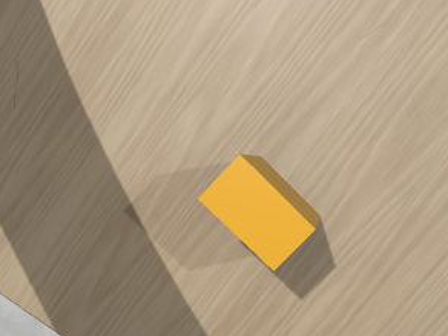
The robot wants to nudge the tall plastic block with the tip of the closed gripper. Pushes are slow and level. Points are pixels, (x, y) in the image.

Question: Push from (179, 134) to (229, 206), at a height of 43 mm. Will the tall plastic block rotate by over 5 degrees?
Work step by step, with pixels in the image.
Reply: In the image, it goes mostly down.
The center of mass is at (266, 208).
The push's line passes left of the center of mass.
Pushing down, left of the center of mass, turns it counterclockwise.
Answer: Yes
